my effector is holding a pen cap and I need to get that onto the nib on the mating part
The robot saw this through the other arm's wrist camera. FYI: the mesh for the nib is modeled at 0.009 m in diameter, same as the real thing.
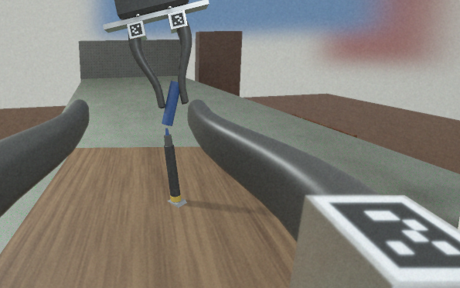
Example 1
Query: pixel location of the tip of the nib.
[166, 128]
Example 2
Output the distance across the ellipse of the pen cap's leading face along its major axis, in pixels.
11 px
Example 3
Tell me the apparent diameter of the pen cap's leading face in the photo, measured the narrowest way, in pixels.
2 px
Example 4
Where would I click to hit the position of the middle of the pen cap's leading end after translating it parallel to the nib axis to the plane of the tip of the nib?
[167, 127]
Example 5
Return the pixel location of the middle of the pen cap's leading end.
[167, 124]
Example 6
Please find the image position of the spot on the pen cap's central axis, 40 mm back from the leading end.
[174, 89]
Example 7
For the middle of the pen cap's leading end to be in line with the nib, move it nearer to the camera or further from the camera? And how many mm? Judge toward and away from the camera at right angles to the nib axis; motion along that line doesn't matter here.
Can't tell exactly from this view: probably between 16.0 mm nearer and 10.0 mm further. A closer look or another angle would help.
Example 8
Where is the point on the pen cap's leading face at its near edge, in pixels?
[167, 125]
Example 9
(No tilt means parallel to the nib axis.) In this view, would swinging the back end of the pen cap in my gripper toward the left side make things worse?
No
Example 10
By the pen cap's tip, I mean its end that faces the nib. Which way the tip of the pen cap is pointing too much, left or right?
It points too much to the left.
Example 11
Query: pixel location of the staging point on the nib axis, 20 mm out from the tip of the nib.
[164, 110]
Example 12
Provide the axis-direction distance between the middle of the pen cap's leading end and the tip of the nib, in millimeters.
3.7 mm
